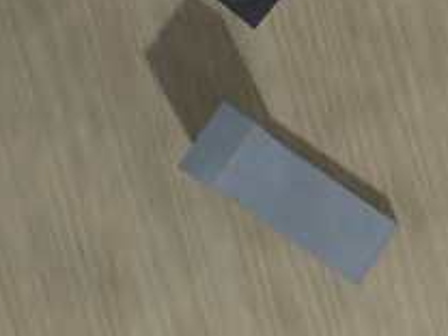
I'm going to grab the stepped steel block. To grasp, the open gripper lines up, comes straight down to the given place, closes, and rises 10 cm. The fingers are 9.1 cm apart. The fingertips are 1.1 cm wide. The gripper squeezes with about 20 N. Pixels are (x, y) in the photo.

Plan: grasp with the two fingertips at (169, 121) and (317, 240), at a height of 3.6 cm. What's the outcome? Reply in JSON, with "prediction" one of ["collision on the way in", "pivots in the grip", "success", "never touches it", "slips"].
{"prediction": "success"}
